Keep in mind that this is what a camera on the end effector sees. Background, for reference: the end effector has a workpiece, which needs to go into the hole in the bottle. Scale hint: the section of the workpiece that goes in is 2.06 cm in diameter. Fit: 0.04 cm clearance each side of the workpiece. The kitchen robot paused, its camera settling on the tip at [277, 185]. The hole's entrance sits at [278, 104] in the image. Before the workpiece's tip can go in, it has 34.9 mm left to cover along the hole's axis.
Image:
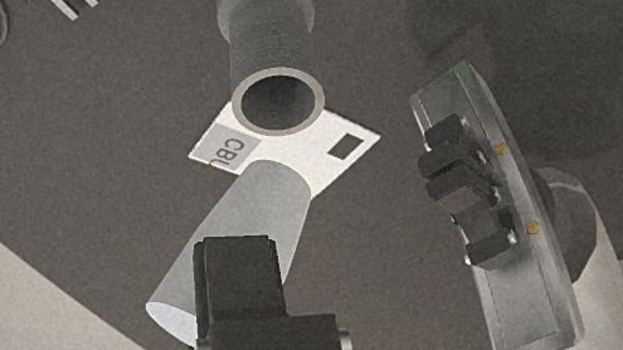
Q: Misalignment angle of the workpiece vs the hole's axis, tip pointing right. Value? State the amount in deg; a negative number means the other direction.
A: 26

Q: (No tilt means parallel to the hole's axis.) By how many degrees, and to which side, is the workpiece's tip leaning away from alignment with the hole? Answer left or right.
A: 26 degrees, right

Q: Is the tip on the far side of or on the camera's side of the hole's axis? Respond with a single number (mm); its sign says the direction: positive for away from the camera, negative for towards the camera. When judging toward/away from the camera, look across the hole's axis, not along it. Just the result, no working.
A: -8.7

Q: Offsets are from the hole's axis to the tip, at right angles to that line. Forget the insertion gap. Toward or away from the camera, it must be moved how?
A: Away from the camera
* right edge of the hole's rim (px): [315, 100]
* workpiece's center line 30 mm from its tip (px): [215, 299]
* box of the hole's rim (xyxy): [240, 75, 315, 130]
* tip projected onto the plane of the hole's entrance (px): [267, 81]
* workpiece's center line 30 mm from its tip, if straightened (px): [284, 312]
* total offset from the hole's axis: 9.0 mm
